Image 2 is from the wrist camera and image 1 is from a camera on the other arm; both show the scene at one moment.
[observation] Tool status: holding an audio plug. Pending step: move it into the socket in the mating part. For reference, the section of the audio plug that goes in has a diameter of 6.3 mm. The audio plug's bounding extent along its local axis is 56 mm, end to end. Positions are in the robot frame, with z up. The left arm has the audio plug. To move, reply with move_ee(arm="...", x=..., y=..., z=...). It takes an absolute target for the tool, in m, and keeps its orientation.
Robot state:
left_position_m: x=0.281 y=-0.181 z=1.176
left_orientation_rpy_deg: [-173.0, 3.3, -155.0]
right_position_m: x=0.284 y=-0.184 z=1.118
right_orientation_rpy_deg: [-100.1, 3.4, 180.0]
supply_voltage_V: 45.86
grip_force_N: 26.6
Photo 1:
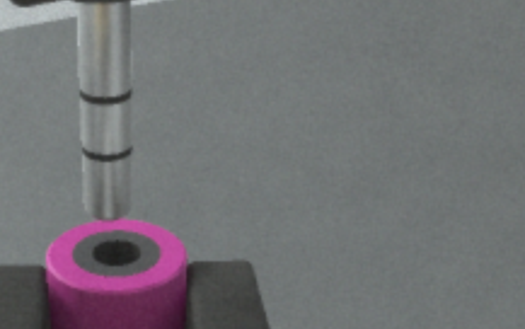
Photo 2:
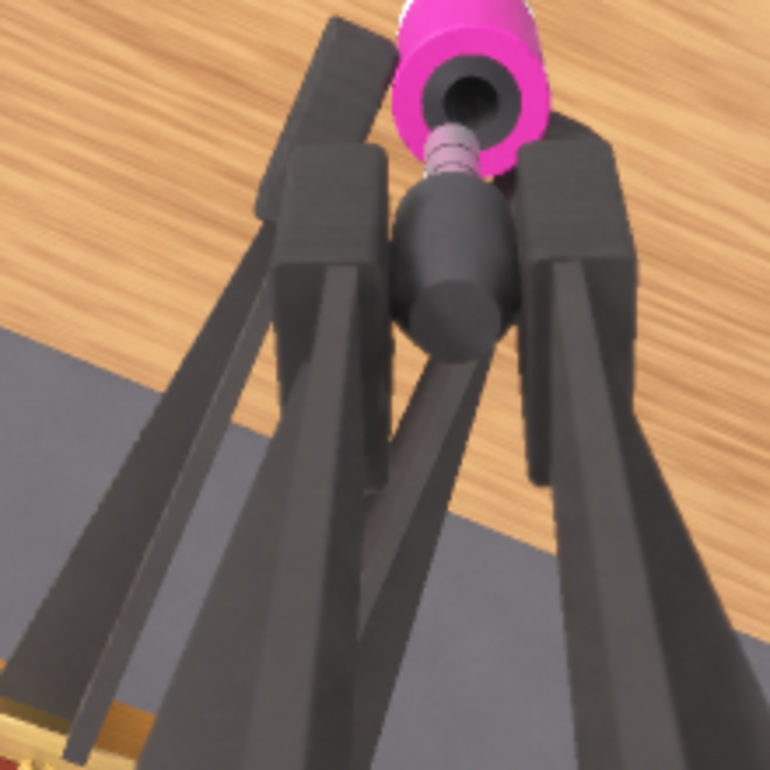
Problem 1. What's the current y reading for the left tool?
-0.181
